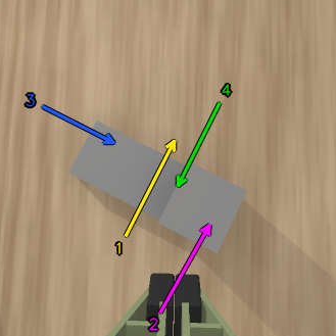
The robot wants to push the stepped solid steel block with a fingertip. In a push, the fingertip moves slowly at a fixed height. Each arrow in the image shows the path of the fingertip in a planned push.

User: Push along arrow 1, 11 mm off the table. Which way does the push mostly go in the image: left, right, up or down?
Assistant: up

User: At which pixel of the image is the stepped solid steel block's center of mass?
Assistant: (174, 193)

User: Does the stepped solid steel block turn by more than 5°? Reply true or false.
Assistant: true
